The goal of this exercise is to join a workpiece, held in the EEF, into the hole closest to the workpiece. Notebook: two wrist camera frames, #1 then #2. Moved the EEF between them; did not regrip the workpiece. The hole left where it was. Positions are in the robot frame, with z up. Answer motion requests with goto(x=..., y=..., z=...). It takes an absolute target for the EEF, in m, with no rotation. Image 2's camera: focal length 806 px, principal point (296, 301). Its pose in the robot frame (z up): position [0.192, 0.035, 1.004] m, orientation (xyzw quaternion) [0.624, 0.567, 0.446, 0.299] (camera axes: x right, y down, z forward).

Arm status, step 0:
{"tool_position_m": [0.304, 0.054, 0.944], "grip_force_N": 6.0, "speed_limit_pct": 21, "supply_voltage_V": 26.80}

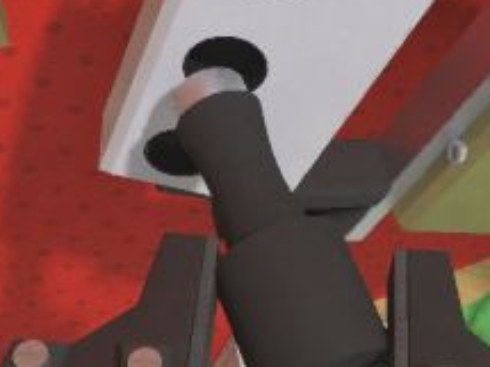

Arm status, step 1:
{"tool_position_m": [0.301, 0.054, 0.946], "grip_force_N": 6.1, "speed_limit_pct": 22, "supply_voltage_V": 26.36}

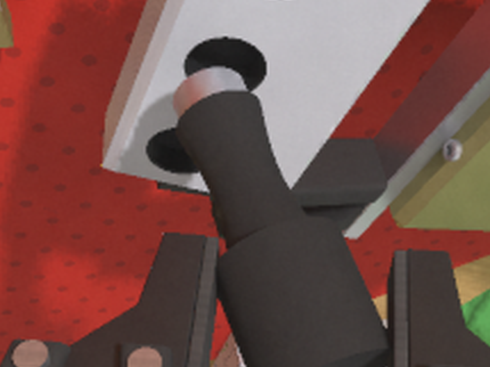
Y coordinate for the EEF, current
0.054
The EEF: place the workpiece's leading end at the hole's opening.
goto(x=0.301, y=0.058, z=0.942)
